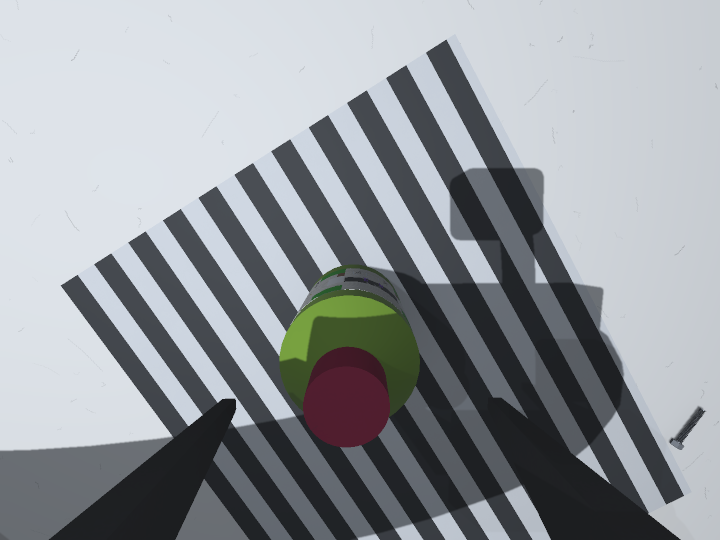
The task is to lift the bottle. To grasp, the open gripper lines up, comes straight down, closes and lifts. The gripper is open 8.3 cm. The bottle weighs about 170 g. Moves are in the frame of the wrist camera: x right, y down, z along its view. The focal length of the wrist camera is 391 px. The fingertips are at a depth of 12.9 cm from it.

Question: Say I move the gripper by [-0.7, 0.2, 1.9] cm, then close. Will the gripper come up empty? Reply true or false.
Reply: false

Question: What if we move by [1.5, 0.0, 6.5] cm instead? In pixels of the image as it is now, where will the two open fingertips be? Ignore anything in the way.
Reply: [308, 359] and [475, 358]

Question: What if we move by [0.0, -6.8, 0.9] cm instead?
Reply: [244, 201] and [479, 200]
